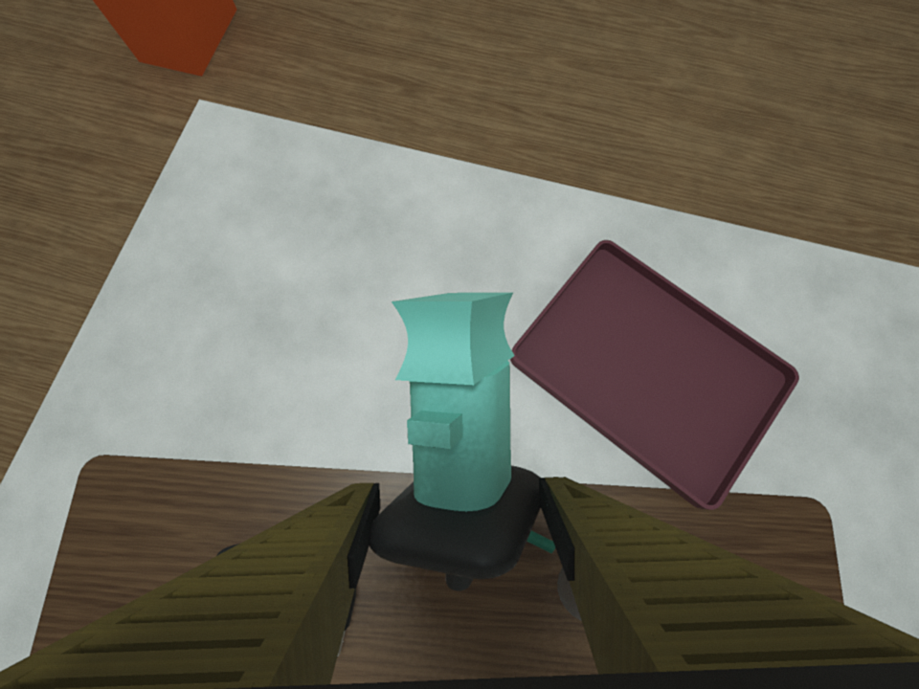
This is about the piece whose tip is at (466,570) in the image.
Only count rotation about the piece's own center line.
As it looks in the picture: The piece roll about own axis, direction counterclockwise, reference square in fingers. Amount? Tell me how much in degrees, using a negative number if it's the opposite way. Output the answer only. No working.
-21

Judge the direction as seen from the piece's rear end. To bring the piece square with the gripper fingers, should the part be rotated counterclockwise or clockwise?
Counterclockwise
